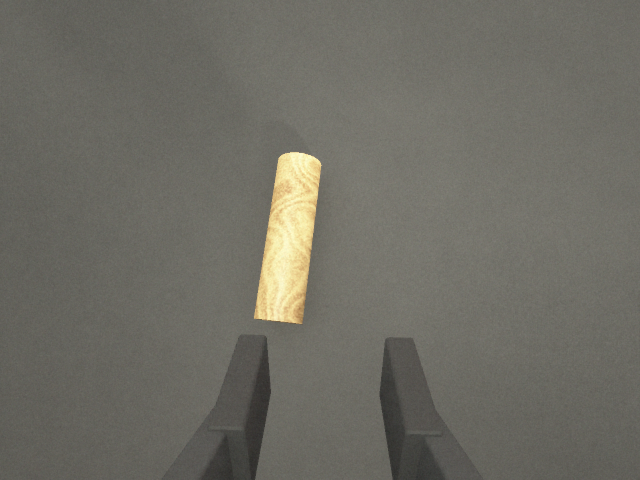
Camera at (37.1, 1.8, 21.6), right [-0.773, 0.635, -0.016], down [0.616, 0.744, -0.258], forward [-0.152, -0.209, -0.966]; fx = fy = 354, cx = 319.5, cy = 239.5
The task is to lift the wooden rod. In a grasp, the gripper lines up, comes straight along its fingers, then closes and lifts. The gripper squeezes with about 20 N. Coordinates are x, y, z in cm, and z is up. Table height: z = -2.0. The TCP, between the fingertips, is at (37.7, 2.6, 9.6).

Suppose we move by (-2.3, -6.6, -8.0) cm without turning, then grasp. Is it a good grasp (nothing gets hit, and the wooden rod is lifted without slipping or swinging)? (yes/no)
no

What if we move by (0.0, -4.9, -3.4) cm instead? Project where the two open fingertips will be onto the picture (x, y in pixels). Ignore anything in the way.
(213, 267) and (294, 268)

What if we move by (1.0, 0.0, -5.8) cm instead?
(272, 368) and (347, 370)

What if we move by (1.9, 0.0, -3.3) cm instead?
(244, 390) and (333, 392)

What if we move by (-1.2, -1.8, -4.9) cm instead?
(282, 308) and (358, 309)

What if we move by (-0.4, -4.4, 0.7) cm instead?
(196, 249) and (305, 251)

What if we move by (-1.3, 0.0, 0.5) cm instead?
(300, 338) and (415, 340)

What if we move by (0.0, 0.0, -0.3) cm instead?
(270, 364) and (380, 366)

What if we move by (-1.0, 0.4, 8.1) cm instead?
(244, 396) and (604, 403)
